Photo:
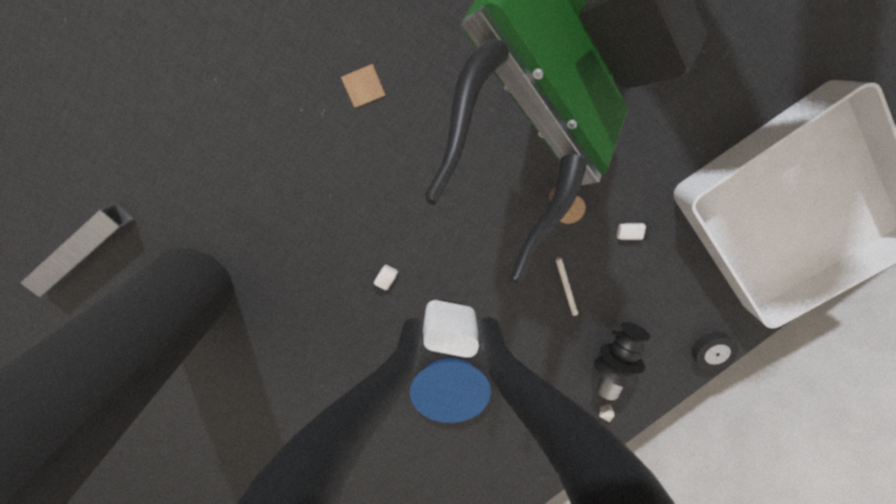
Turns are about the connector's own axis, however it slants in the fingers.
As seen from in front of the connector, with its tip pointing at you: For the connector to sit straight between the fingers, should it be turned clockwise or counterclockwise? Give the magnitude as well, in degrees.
12.7 deg clockwise
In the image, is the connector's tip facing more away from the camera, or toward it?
away
